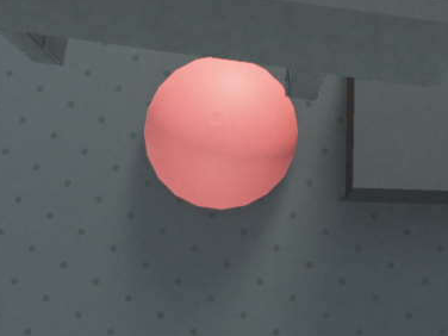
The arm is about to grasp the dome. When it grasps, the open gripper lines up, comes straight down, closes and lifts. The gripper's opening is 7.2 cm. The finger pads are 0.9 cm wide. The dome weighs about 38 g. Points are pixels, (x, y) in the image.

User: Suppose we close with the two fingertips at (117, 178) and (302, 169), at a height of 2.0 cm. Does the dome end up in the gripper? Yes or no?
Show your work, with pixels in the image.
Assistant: Way in: clear.
The fingers overlap it by 0.8 cm from their tips.
They meet a corner or a slope.
That's too steep for friction to hold.
Answer: No
